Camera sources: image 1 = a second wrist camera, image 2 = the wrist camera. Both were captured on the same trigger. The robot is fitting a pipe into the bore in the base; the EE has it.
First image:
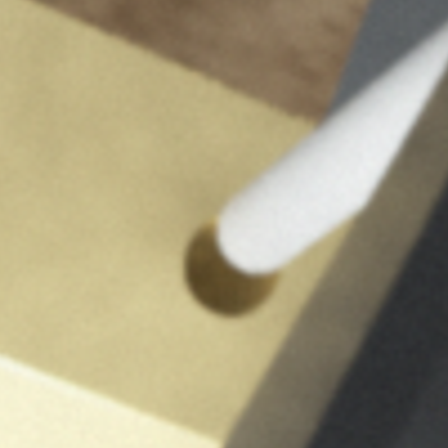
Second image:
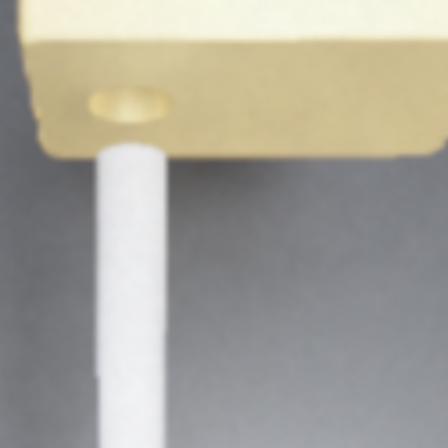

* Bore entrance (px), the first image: [232, 265]
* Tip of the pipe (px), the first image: [258, 229]
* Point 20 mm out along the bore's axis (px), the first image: [315, 197]
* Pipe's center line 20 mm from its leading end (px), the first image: [349, 159]
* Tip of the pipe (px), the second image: [132, 158]
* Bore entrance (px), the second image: [131, 104]
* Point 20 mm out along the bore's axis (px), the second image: [134, 302]
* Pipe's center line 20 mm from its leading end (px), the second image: [131, 349]
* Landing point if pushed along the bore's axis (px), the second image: [131, 112]
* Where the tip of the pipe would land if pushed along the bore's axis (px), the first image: [240, 244]
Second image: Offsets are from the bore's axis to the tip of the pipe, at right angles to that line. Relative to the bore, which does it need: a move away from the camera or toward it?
toward
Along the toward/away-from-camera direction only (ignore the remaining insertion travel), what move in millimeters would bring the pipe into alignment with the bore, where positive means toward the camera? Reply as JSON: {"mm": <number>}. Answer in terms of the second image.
{"mm": 2.0}
